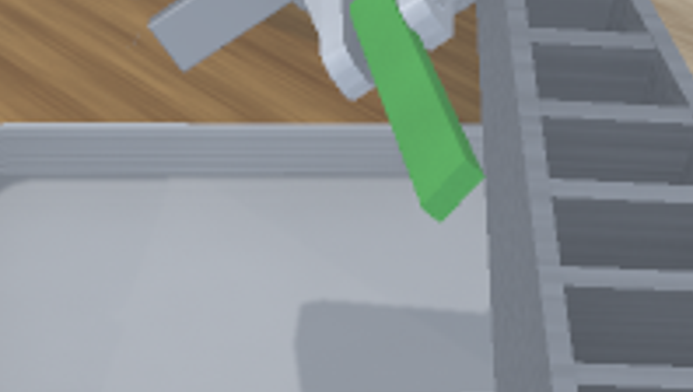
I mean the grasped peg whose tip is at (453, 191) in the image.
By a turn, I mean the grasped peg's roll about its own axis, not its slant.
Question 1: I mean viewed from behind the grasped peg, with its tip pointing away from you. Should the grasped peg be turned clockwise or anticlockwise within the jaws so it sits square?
Anticlockwise

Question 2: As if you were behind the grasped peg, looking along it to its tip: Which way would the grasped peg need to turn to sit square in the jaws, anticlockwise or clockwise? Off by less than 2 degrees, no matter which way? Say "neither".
Anticlockwise

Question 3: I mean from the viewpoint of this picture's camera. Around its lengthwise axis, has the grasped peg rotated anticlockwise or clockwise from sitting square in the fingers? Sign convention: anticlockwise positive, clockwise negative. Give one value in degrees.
12

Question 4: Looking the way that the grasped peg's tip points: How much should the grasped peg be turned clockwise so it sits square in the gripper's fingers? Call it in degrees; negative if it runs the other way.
-12
